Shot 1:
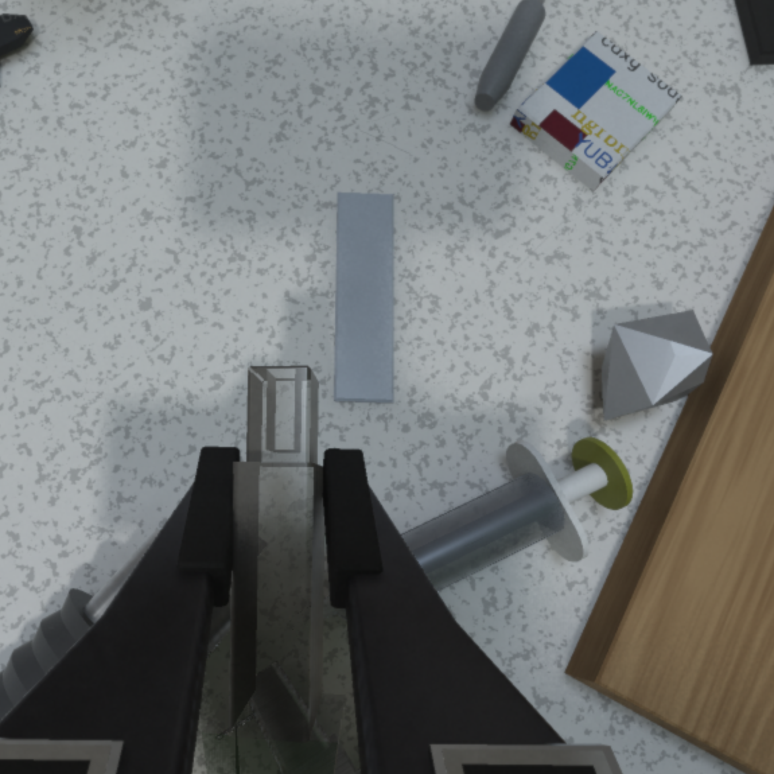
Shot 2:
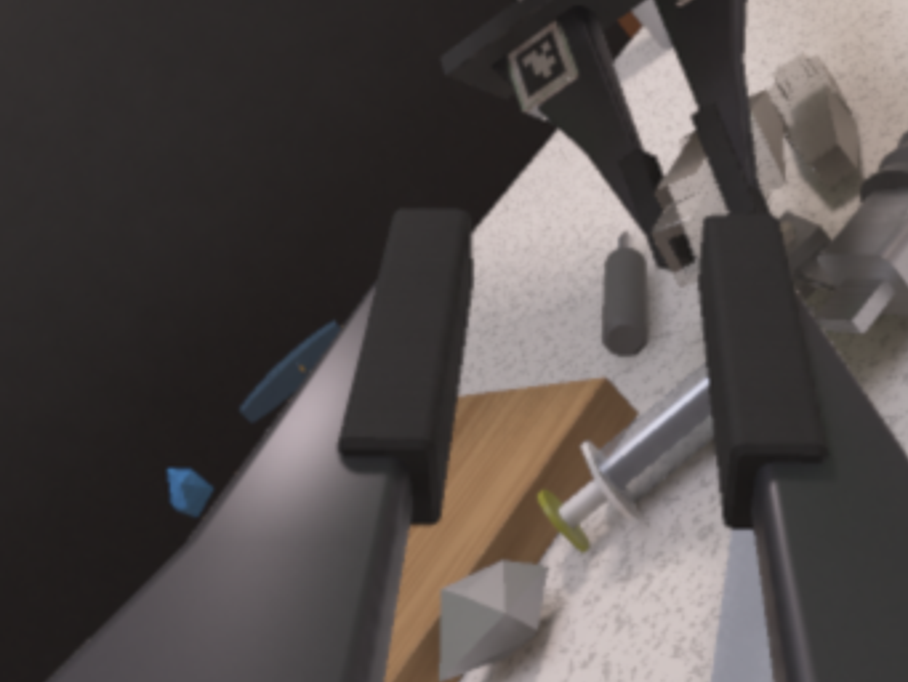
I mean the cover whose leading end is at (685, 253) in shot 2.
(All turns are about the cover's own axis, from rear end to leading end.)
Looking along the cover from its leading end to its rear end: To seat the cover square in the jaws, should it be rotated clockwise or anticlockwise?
Anticlockwise
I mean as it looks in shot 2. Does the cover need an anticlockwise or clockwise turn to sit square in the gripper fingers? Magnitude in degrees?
Anticlockwise, 9°
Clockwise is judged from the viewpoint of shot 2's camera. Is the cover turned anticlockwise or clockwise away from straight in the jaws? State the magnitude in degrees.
Clockwise, 9°
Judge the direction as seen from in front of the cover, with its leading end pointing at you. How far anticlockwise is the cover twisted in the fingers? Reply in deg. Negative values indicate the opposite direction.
-9
